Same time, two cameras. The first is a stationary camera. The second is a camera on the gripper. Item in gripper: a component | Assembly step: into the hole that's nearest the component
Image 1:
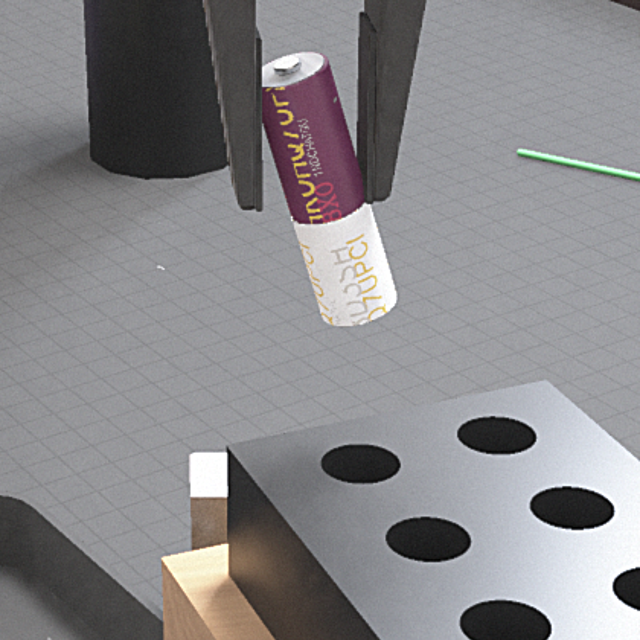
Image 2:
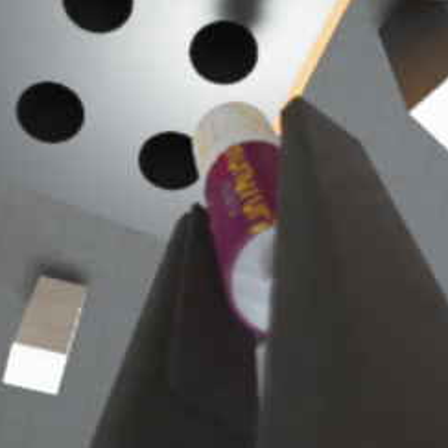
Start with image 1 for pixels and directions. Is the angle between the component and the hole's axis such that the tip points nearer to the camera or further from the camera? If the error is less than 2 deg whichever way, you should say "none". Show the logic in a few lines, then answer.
If it were straight, the component would be seen about 64° from end-on
It's seen about 61° from end-on
Its back end leans 64 - 61 = 3° nearer to the camera, so its tip points further from the camera
=> further
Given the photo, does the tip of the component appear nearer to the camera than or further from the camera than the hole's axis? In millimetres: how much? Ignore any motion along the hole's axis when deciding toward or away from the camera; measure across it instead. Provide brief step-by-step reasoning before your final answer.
Image 1: tip at (359, 307), hole at (360, 463)
Image 2: tip at (233, 140), hole at (223, 53)
Let g be the gap along the axis, d the offset away from image 1's camera, and s the offset to the right in image 1
s ≈ -0.8 mm
In image 1 it looks 29.3 mm out along the axis: 0.86 g + 0.51 d = 29.3
In image 2 it looks 3.4 mm across the axis (right is positive): 0.73 d - 0.68 s = 3.4
Solving: g = 31.7 mm, d = 3.9 mm
=> further, 3.9 mm
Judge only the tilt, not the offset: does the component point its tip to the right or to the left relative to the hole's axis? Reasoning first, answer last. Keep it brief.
Tip at (359, 307)
50 mm back along its center line: (288, 69)
If it were straight, that would be at (364, 53)
The difference has a component of 75.2 px to the left
At about 5.73 px/mm, that's 75.2 / 5.73 = 13.1 mm
Its back end leans asin(13.1 / 50) = 15° that way, so its tip points to the right
=> right
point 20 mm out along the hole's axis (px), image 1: (362, 372)
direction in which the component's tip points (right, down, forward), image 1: [0.33, 0.83, 0.46]
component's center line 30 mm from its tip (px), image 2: (260, 207)
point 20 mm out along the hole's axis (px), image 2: (218, 96)
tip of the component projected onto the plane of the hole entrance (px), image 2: (238, 63)
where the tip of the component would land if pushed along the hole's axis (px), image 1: (356, 453)
